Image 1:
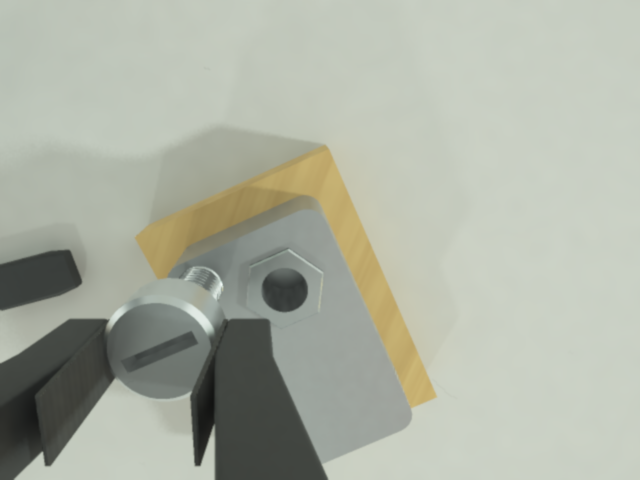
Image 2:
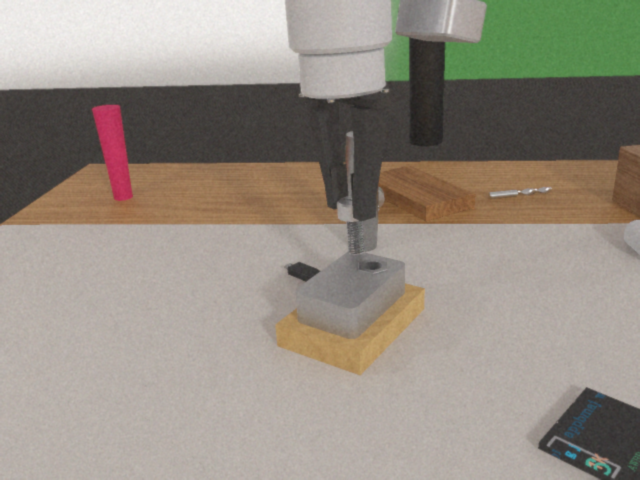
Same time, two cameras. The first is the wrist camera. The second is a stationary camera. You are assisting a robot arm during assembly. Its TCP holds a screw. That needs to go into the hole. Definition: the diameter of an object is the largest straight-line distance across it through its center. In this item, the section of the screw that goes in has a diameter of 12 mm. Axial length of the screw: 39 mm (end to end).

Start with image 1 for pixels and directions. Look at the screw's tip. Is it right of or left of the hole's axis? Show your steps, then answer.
Tip at [200, 287], hole at [284, 290]
Gap along the axis ≈ 1.4 mm
Pushed straight in, it lands at [201, 285]
Its miss has a component of 82.0 px left
Scale that way ≈ 3.78 px/mm
Offset = 82.0 / 3.78 = 21.7 mm
Final answer: Left
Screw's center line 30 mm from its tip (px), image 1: [170, 334]
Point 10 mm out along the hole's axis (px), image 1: [284, 303]
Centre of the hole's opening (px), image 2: [372, 265]
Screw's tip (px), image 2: [356, 252]
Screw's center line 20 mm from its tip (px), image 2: [354, 225]
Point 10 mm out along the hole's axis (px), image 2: [372, 252]
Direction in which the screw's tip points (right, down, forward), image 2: [0.07, 0.92, 0.38]
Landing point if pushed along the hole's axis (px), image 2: [356, 253]
